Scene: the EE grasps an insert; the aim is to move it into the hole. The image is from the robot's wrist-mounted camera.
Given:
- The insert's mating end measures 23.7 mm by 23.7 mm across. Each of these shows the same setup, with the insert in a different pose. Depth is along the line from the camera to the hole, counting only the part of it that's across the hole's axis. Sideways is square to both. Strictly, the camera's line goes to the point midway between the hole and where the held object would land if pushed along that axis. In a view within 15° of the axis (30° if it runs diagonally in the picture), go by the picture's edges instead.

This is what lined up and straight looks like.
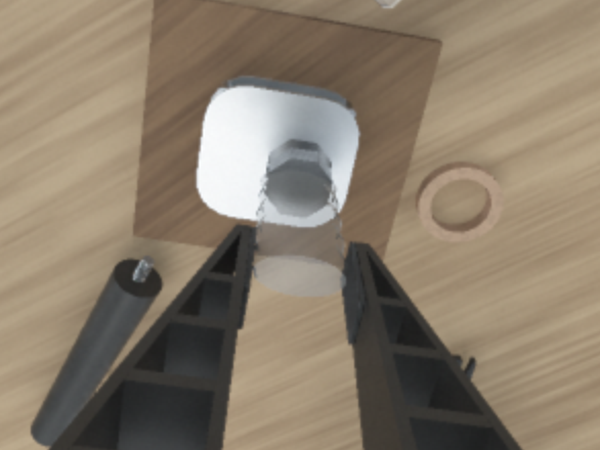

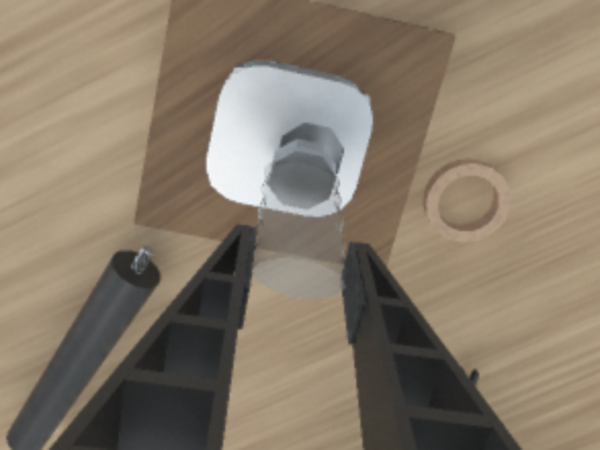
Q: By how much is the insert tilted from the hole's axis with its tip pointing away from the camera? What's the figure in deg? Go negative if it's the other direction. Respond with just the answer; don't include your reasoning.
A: -9

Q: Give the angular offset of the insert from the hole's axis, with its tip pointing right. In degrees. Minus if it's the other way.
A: 4

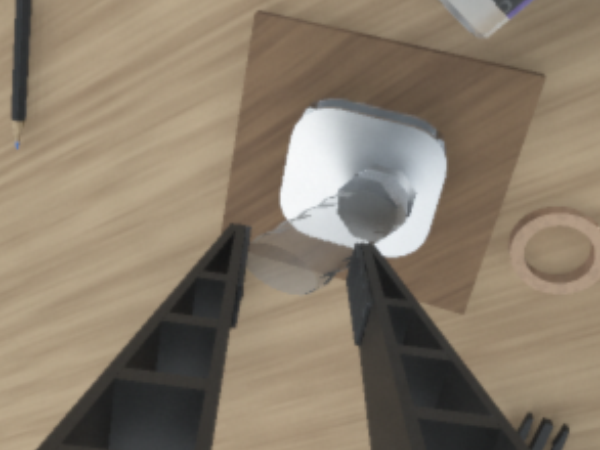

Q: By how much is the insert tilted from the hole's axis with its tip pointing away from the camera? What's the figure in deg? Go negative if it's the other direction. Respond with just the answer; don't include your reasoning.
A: 2

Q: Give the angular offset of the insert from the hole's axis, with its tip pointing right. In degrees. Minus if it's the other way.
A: 23

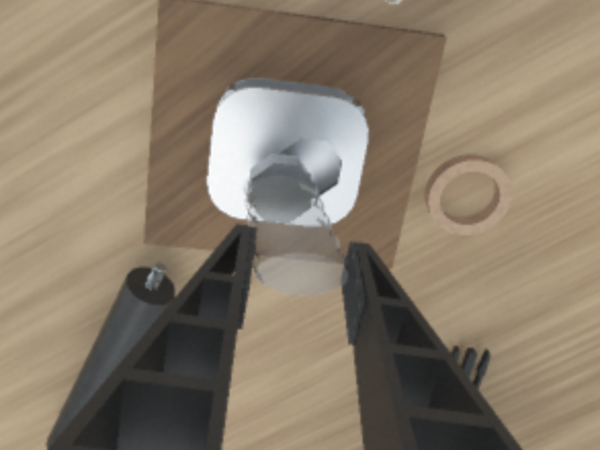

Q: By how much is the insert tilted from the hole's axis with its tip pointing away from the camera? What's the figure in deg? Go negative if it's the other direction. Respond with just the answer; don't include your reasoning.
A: 2

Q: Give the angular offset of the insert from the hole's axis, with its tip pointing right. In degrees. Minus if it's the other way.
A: -6

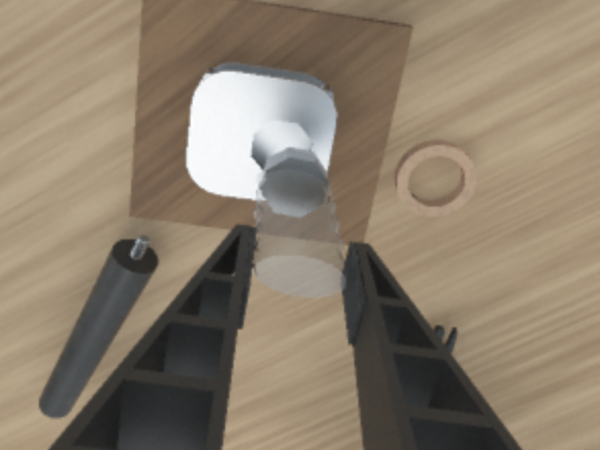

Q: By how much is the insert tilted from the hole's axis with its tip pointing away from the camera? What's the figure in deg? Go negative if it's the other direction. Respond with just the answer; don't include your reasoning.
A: 0

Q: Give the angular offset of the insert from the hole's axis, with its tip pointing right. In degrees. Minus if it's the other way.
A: -2

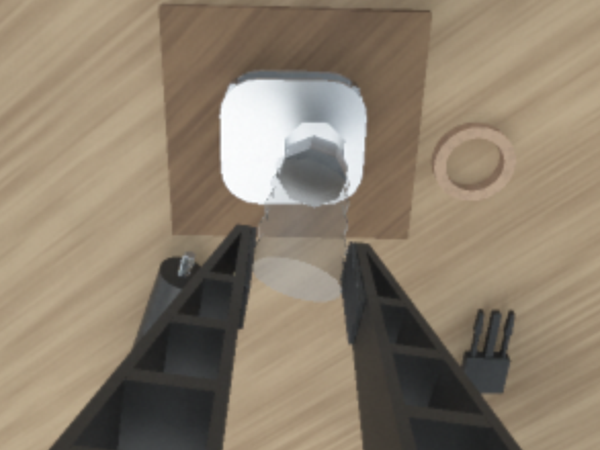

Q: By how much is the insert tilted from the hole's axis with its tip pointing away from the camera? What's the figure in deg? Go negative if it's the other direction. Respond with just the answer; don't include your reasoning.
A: -6

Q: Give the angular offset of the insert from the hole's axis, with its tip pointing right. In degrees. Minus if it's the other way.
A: 7

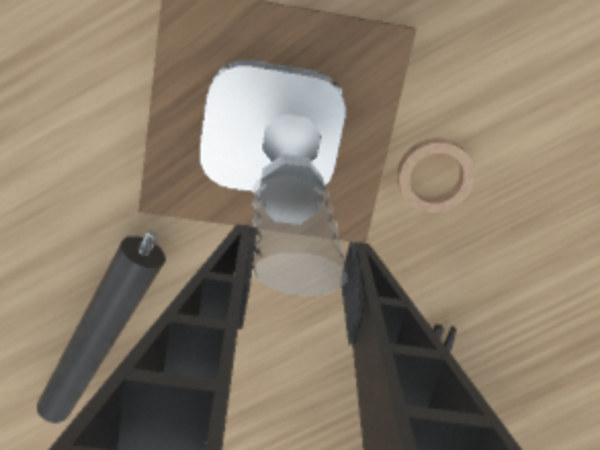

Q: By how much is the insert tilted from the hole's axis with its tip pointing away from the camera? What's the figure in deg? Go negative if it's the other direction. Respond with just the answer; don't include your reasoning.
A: -1

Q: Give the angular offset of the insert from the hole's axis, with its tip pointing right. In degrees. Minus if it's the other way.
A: -1

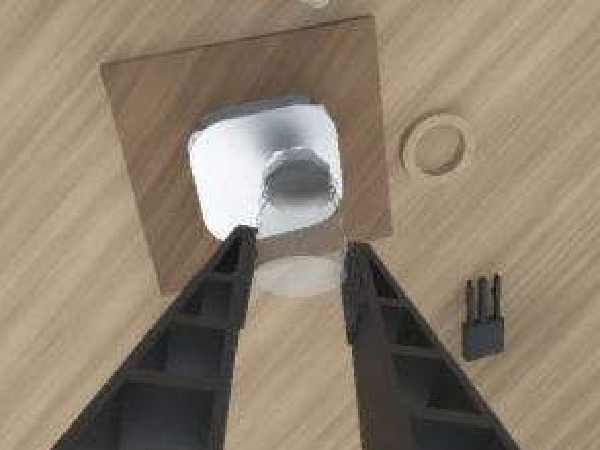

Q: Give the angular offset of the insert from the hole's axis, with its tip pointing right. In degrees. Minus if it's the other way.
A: 13
